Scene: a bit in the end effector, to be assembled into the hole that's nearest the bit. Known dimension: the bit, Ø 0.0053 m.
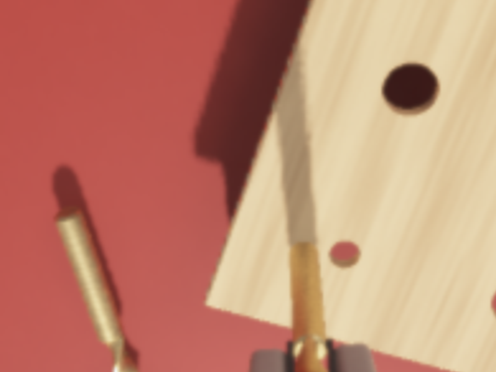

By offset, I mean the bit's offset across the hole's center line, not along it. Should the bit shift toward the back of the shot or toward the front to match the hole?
Toward the back
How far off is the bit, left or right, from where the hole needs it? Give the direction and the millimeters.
7 mm left
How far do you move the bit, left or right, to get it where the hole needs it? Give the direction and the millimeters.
7 mm right
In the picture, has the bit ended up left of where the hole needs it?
Yes
